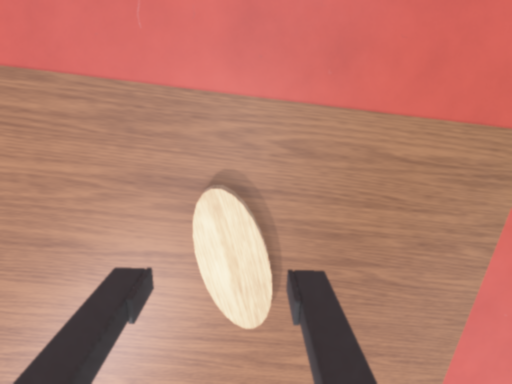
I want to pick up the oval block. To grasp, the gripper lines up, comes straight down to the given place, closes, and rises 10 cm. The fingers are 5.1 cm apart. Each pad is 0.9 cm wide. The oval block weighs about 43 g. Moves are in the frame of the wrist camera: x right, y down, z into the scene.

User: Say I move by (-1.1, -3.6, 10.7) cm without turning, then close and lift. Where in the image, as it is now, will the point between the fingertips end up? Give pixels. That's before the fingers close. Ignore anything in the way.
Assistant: (224, 188)

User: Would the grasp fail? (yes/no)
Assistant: yes
